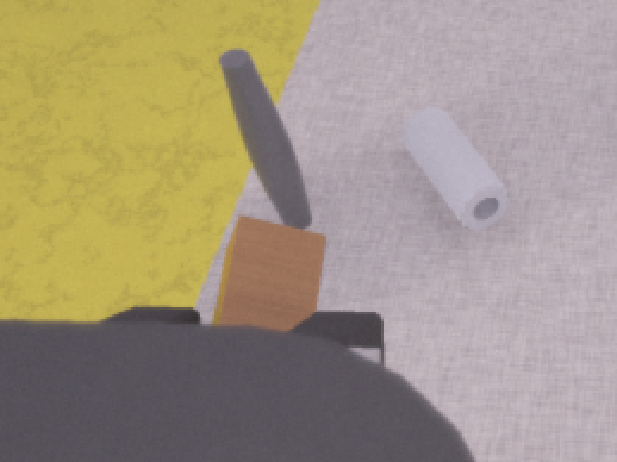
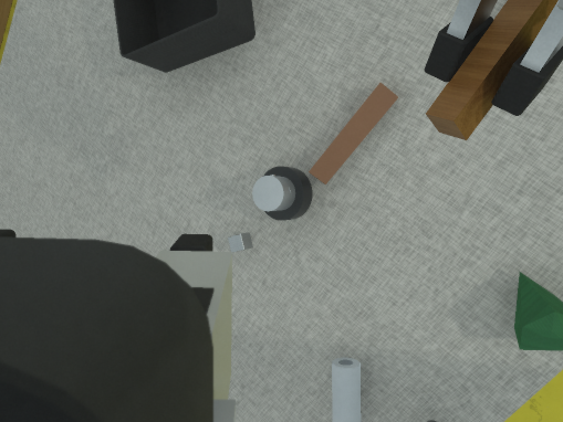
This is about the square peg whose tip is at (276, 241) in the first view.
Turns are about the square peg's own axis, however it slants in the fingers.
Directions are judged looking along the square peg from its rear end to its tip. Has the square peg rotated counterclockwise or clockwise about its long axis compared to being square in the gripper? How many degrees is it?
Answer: clockwise, 29°
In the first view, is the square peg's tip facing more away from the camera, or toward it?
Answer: away
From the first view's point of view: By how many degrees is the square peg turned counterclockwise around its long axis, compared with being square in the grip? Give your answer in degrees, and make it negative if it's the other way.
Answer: -29
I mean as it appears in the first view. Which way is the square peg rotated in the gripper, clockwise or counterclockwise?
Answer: clockwise
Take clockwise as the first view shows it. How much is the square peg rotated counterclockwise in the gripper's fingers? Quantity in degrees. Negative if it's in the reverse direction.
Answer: -29
